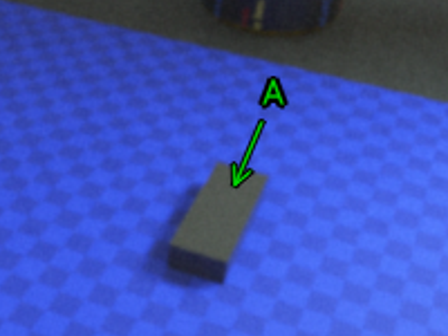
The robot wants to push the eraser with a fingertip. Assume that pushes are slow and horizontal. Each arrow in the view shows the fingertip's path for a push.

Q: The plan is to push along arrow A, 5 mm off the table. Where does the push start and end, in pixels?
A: From [261, 121] to [235, 184]

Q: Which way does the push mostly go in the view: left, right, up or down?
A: down

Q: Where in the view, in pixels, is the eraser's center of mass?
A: [220, 219]

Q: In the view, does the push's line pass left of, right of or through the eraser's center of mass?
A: Through it

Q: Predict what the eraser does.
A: It slides along with almost no turn.
